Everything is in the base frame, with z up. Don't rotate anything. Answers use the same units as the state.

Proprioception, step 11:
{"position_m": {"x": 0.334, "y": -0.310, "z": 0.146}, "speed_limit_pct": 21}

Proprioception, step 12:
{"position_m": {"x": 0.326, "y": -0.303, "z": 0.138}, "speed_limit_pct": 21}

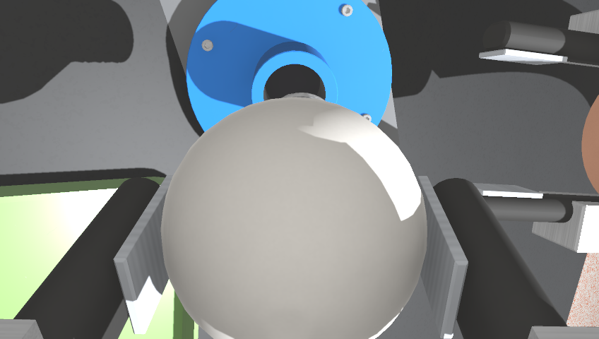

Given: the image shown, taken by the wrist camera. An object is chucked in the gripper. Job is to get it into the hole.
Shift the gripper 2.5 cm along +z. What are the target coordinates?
{"x": 0.326, "y": -0.303, "z": 0.163}
